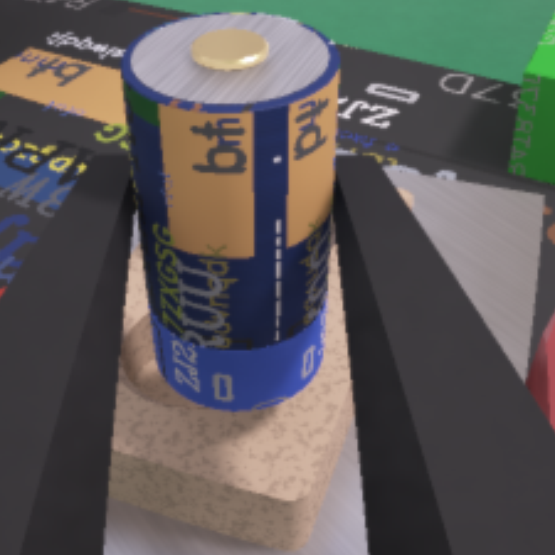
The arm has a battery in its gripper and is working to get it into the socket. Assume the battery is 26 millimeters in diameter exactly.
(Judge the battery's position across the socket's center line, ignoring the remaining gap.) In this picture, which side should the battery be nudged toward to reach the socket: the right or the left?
It should be nudged toward the left.
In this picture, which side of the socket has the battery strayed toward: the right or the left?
It has strayed toward the right.
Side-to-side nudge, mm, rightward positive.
-6.8 mm
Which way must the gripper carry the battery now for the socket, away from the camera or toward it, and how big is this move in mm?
Away from the camera, 11.3 mm.
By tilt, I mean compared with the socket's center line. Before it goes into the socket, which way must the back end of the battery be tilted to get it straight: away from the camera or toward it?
The back end must be tilted 2° away from the camera.
